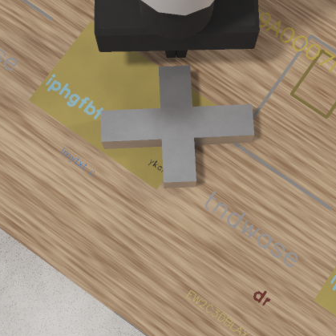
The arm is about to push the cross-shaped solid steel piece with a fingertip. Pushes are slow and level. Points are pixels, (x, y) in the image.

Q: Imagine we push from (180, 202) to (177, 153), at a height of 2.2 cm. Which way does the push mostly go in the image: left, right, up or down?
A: up

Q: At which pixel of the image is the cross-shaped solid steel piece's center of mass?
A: (177, 126)

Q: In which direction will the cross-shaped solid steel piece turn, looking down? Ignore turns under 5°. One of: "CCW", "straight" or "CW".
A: straight
